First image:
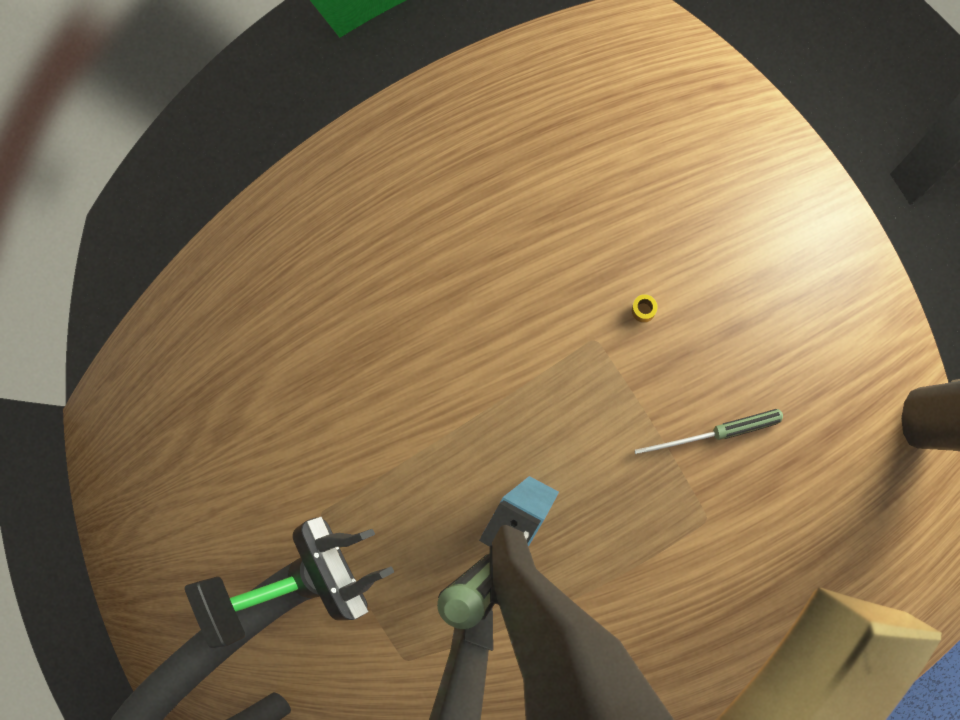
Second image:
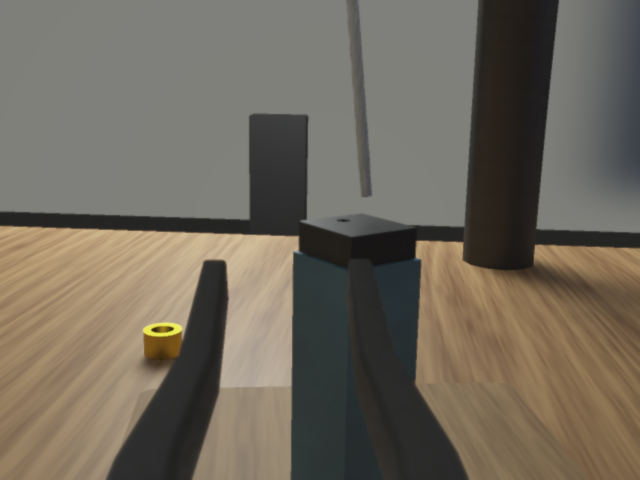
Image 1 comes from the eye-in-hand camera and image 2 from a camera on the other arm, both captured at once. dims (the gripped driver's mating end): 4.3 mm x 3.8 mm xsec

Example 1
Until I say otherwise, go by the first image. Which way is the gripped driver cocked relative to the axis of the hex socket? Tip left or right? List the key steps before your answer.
Tip at [525, 534]
50 mm back along its center line: [513, 548]
If it were straight, that would be at [507, 561]
The difference has a component of 5.4 px right
At about 1.98 px/mm, that's 5.4 / 1.98 = 2.7 mm
Its rear end leans asin(2.7 / 50) = 3° that way, so its tip points left
Answer: left

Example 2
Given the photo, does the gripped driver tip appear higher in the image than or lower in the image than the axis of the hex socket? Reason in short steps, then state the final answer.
Tip at [525, 534], hex socket at [513, 523]
Gap along the axis ≈ 7.8 mm
Pushed straight in, it lands at [527, 531]
Its miss has a component of 6.9 px down in the image
Scale that way ≈ 1.47 px/mm
Offset = 6.9 / 1.47 = 4.7 mm
Answer: lower

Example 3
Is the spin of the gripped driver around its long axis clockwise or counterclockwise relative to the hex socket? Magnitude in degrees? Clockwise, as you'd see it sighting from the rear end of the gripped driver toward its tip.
Can't tell exactly from this view: probably between 24° clockwise and 11° counterclockwise. A closer look or another angle would help.

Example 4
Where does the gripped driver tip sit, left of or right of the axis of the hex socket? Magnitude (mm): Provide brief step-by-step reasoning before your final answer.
Tip at [525, 534], hex socket at [513, 523]
Gap along the axis ≈ 7.8 mm
Pushed straight in, it lands at [527, 531]
Its miss has a component of 14.2 px right
Scale that way ≈ 1.54 px/mm
Offset = 14.2 / 1.54 = 9.2 mm
Answer: right, 9.2 mm

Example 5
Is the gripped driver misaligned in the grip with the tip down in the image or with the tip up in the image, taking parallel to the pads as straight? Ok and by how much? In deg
down, 8°

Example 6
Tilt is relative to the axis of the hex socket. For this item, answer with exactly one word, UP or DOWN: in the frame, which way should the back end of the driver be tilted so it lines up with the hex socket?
DOWN

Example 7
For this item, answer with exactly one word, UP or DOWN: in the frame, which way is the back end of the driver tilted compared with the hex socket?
UP
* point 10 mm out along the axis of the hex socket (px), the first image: [510, 527]
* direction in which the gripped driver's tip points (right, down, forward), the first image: [0.23, 0.29, 0.93]
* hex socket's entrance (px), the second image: [343, 220]
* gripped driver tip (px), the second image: [366, 196]
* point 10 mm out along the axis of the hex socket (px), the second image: [344, 192]
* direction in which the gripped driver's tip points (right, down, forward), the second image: [0.08, 0.99, 0.11]
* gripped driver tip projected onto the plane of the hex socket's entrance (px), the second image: [365, 217]

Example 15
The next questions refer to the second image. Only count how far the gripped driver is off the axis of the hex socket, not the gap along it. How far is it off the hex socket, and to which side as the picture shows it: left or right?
8.0 mm to the right

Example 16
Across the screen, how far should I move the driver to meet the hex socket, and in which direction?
8.0 mm to the left
